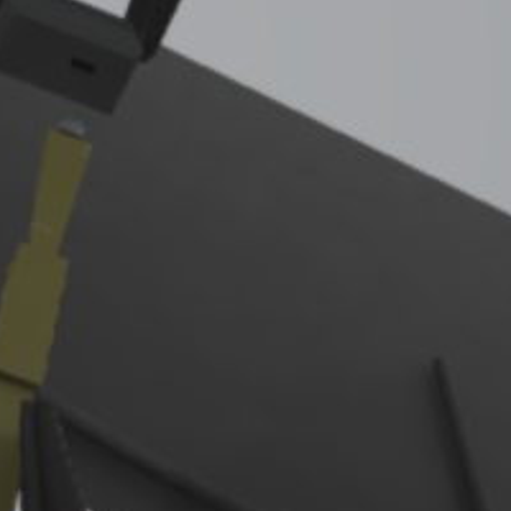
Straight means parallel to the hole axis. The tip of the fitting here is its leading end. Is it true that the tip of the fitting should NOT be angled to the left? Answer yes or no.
no

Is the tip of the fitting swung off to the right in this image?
Yes.

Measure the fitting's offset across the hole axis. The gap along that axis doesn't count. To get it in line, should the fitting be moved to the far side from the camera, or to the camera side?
To the camera side, 6.0 mm.

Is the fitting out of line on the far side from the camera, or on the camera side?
On the far side from the camera, 6.0 mm.

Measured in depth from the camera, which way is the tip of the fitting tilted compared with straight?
Toward the camera

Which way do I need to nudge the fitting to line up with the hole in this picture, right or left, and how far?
Right, 3.6 mm
